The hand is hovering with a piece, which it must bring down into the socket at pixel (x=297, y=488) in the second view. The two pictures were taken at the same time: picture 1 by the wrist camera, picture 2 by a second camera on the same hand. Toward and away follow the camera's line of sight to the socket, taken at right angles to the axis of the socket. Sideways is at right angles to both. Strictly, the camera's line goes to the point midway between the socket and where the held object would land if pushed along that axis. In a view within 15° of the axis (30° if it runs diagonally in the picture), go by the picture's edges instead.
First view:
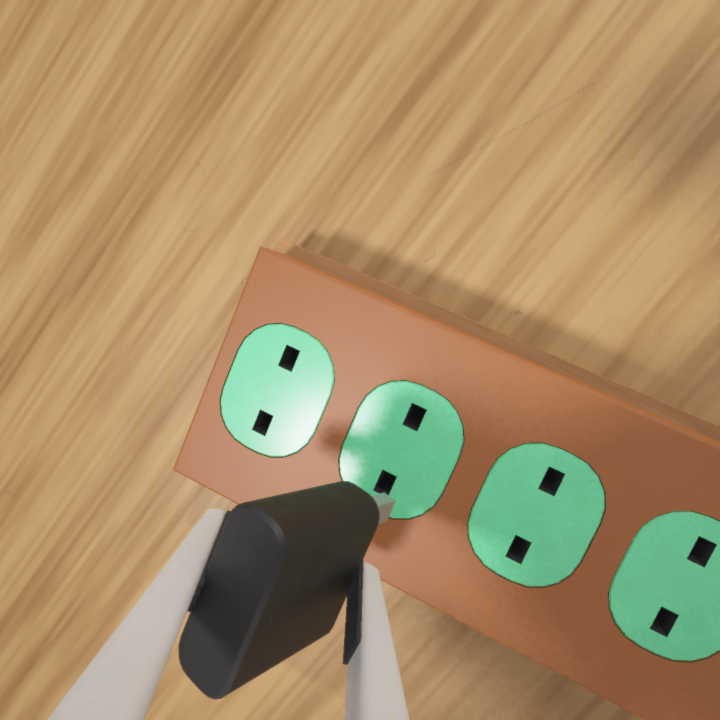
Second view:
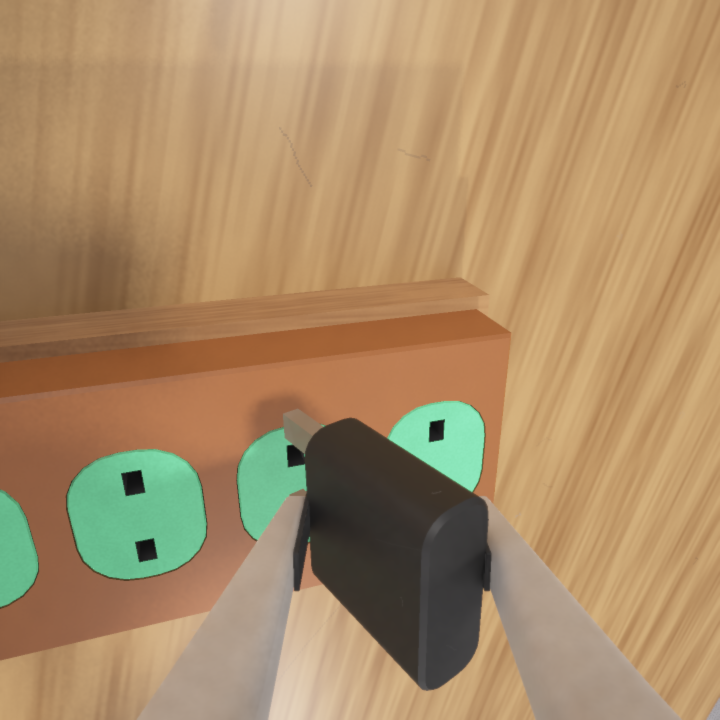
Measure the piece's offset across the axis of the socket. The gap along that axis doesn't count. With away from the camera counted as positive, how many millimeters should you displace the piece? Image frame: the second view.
21.6 mm
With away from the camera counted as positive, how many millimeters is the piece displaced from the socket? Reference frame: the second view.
-21.6 mm
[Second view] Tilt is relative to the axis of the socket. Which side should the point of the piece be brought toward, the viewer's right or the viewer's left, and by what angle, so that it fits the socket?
The viewer's right, 20°
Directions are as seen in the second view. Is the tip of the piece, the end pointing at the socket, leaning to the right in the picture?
No
